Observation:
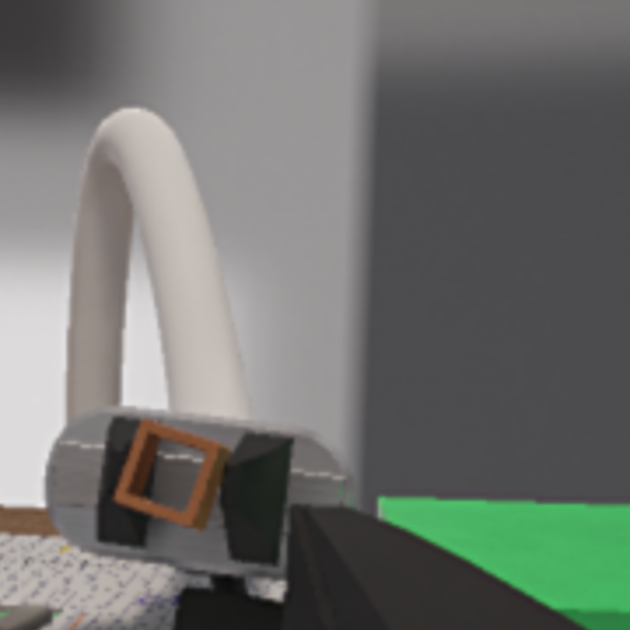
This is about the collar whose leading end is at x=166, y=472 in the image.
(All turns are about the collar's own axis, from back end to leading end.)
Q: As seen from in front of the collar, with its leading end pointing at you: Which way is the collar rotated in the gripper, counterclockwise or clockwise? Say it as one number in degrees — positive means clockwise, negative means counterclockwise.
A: 12
